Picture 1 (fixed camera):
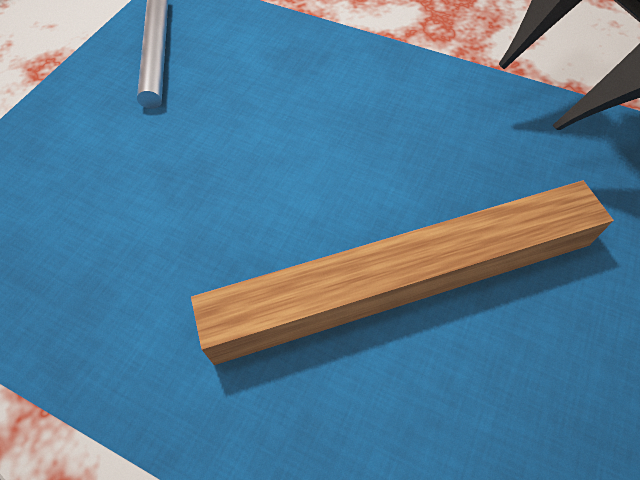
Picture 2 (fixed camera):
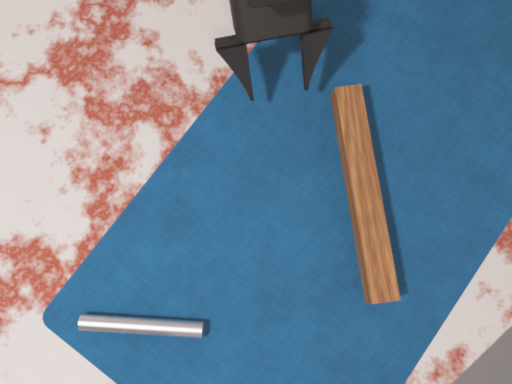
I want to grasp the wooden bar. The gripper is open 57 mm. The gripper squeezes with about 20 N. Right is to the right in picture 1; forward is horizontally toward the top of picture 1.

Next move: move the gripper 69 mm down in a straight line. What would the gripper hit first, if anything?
The table
